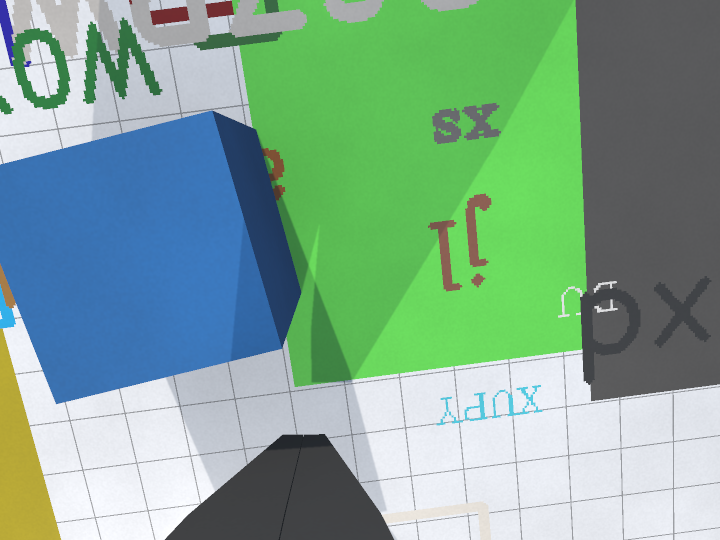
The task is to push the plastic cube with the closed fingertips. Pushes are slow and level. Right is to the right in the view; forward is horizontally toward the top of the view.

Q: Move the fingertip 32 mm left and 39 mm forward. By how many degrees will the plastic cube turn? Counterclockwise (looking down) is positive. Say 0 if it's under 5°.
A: -15

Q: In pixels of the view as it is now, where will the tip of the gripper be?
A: (169, 312)

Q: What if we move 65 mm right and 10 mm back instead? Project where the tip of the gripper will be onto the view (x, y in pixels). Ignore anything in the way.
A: (551, 488)

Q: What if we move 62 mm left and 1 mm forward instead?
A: (59, 458)
